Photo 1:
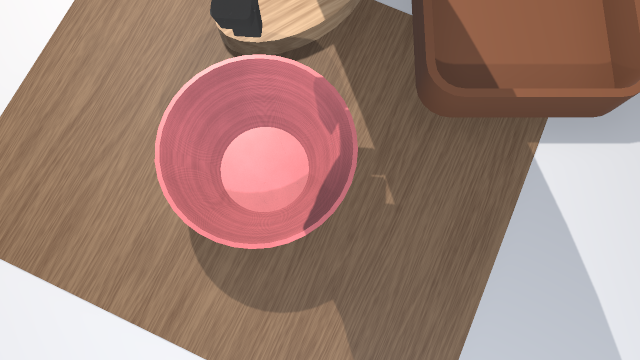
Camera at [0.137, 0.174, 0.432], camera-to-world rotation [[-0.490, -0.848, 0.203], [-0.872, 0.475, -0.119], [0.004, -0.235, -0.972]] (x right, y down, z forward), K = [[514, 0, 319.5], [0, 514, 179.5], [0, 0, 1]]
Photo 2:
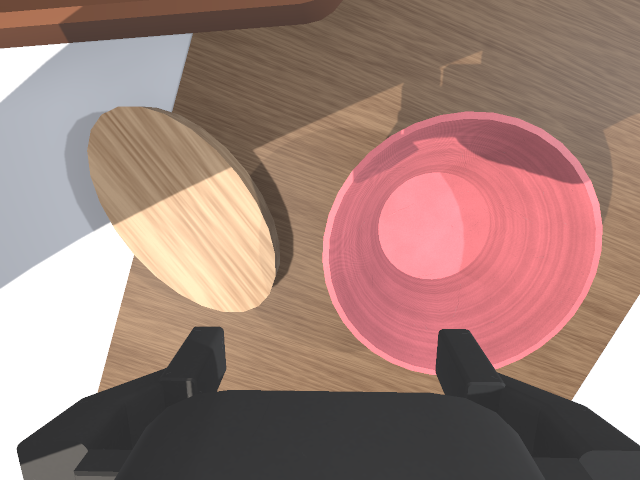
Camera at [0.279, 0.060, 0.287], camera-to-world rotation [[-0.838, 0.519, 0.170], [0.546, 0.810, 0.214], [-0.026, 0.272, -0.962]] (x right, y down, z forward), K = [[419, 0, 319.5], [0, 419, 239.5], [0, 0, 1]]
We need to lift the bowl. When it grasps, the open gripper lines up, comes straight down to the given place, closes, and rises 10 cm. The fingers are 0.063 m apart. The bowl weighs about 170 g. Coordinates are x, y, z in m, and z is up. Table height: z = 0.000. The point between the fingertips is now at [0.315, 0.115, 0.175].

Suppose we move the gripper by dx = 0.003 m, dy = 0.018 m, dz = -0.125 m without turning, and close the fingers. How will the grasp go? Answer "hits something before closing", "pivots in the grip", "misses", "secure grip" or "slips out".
pivots in the grip
